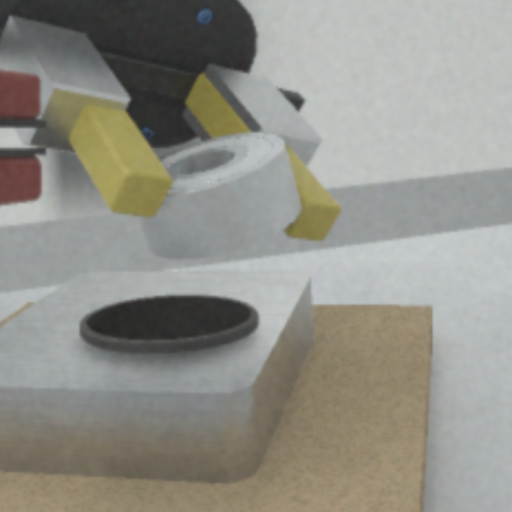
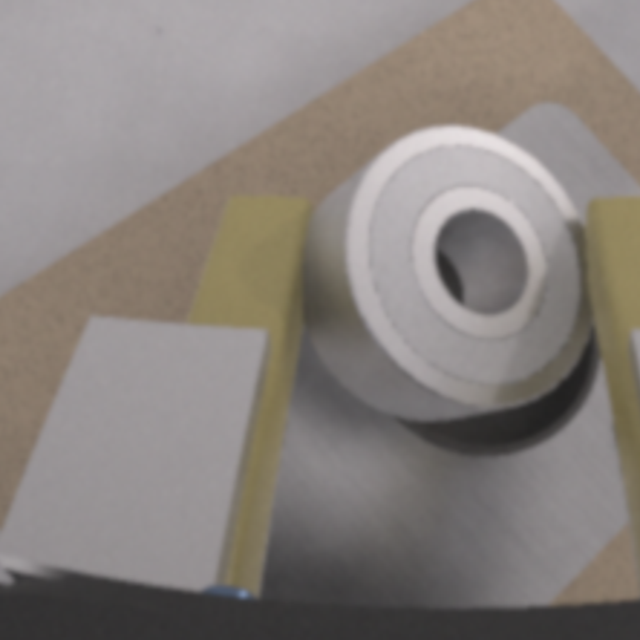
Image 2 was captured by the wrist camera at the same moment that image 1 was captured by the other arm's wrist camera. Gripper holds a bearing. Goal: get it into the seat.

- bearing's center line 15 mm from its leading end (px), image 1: [208, 171]
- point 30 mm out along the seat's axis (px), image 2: [547, 294]
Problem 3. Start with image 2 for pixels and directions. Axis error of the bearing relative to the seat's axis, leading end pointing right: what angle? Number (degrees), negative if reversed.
-16
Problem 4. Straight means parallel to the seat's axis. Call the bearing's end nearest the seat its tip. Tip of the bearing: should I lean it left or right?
Right.
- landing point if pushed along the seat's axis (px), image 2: [393, 318]
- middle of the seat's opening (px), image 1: [168, 316]
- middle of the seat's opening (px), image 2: [488, 333]
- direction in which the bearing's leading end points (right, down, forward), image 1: [0.28, 0.92, 0.28]
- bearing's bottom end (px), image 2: [421, 289]
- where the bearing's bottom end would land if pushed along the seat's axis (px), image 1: [228, 304]
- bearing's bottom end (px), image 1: [223, 224]
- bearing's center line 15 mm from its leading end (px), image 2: [472, 266]
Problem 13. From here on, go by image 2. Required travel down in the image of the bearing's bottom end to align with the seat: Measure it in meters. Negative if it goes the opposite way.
+0.002
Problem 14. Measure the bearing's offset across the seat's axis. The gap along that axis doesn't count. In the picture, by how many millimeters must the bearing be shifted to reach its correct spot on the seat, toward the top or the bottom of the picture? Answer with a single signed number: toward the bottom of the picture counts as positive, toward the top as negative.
+2 mm
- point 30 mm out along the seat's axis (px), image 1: [161, 202]
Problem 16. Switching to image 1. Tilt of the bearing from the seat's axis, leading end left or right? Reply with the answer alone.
right
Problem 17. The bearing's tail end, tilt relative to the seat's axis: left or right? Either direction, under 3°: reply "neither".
left
